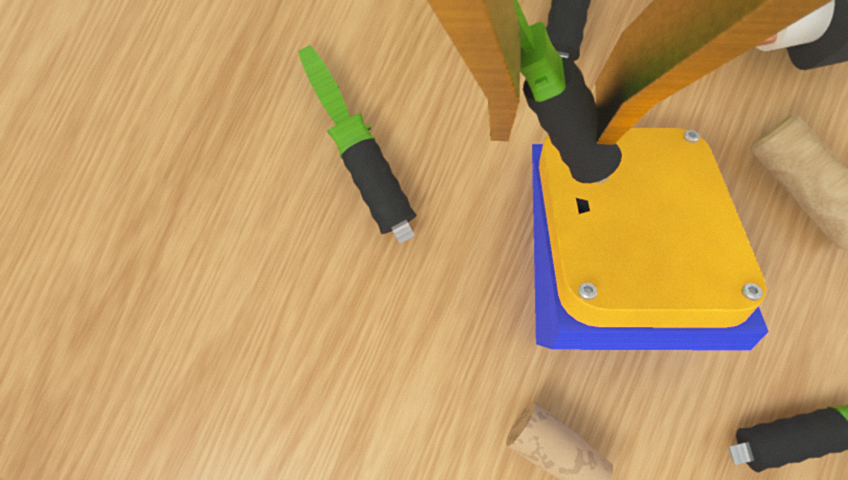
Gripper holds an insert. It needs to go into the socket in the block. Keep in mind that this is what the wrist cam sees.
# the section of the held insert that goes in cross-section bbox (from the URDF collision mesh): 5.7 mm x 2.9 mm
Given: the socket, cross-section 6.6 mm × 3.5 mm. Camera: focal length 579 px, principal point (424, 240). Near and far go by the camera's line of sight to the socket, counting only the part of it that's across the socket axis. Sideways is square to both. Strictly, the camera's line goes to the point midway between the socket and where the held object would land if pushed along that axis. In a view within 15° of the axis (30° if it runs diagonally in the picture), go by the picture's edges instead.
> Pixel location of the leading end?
(603, 176)

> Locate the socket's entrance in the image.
(583, 205)

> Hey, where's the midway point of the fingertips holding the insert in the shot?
(552, 111)

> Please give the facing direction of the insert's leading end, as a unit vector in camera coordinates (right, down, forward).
[0.54, 0.53, 0.65]

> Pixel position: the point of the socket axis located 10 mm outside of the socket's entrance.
(590, 183)

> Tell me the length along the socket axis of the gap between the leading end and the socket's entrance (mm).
23

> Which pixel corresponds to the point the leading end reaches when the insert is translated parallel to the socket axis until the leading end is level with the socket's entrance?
(584, 230)

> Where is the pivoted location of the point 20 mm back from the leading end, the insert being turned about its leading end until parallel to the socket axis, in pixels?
(623, 117)

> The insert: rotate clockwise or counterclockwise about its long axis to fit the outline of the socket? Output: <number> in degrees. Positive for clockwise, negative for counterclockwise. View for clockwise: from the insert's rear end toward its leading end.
-3

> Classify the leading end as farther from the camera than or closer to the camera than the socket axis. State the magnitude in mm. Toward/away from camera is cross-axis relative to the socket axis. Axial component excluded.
9 mm closer

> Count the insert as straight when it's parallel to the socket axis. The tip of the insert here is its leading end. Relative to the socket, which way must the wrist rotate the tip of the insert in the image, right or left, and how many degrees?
Left, 30 degrees

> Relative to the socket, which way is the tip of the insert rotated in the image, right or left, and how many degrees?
Right, 30 degrees

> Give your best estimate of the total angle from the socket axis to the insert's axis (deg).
32
